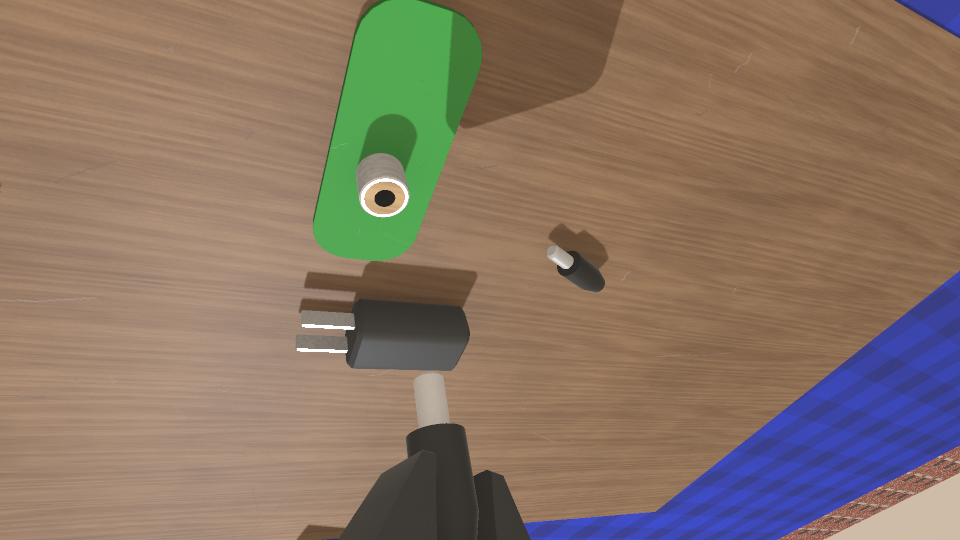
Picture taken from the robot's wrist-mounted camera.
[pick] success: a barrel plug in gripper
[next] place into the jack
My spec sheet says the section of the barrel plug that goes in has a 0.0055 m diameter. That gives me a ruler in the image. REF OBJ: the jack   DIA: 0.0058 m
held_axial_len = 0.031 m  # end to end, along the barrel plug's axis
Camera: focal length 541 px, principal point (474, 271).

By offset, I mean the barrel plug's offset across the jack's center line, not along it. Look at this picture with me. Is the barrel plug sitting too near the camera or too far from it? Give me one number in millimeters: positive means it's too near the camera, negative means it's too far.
+7.7 mm
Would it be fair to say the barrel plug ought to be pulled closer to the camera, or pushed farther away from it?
pushed
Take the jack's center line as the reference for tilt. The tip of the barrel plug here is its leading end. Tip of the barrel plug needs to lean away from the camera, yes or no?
Yes
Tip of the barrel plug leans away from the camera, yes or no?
No
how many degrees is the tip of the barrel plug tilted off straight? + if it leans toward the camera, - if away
+9.8°
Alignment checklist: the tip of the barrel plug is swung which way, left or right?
right
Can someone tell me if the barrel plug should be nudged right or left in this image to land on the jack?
It should be nudged left.
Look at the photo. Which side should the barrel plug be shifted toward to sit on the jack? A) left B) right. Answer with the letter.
A
